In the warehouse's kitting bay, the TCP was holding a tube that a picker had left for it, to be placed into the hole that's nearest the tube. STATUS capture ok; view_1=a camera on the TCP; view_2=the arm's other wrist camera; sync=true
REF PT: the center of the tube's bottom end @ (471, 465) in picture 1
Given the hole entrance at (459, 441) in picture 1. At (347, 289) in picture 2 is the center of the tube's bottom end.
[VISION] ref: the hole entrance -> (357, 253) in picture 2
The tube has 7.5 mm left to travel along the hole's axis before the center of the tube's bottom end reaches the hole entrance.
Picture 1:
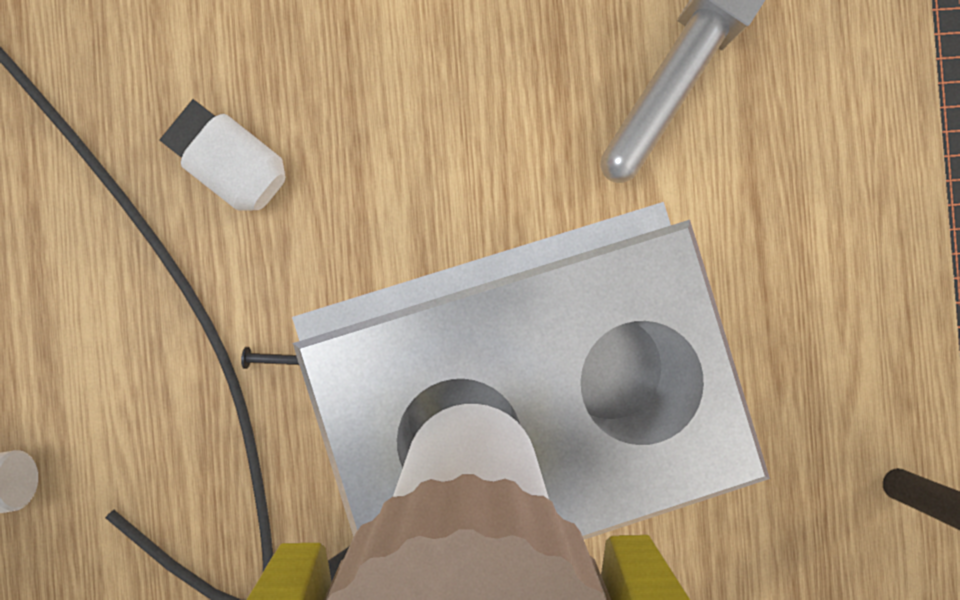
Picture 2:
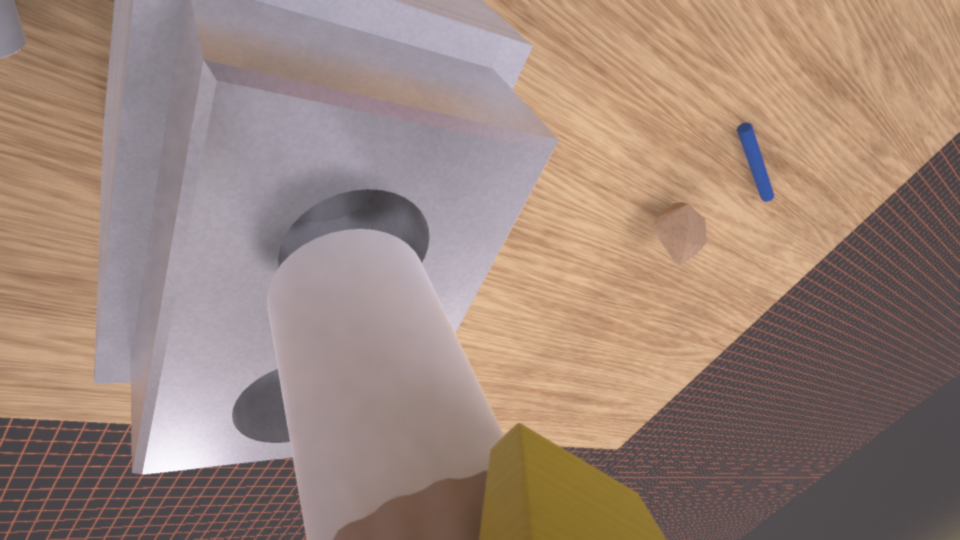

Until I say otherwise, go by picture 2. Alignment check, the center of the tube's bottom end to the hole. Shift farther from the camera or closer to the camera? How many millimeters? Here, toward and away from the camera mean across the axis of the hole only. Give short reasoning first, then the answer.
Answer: Picture 2: tip at (347, 289), hole at (357, 253)
Picture 1: tip at (471, 465), hole at (459, 441)
Let g be the gap along the axis, d the offset away from picture 2's camera, and s the offset to the right in picture 2
s ≈ -3.4 mm
In picture 2 it looks 4.6 mm out along the axis: 0.68 g + 0.73 d + 0.02 s = 4.6
In picture 1 it looks 4.3 mm out along the axis: 0.24 g - 0.75 d - 0.62 s = 4.3
Solving: g = 7.4 mm, d = -0.5 mm
Final answer: 0.5 mm farther
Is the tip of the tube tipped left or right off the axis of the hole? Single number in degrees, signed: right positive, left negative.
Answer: +1
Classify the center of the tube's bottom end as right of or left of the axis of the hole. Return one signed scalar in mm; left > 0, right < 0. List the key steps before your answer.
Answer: Tip at (347, 289), hole at (357, 253)
Gap along the axis ≈ 7.5 mm
Pushed straight in, it lands at (336, 257)
Its miss has a component of 21.4 px left
Scale that way ≈ 6.28 px/mm
Offset = 21.4 / 6.28 = 3.4 mm
Final answer: +3.4
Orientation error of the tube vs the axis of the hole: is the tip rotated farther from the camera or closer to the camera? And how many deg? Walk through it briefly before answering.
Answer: If it were straight, the tube would be seen about 46° from end-on
It's seen about 42° from end-on
Its rear end leans 46 - 42 = 4° closer to the camera, so its tip points farther from the camera
Final answer: 4° farther
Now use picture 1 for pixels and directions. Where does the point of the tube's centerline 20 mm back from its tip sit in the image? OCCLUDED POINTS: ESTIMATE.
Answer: (470, 512)
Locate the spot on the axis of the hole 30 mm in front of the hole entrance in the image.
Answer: (458, 492)
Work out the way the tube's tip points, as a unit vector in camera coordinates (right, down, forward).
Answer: [-0.01, -0.06, 1.00]
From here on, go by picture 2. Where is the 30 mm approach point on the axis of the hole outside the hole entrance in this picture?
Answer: (416, 399)
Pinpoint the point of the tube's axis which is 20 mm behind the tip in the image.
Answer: (379, 387)
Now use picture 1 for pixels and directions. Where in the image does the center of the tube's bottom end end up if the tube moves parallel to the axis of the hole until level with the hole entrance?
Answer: (471, 454)
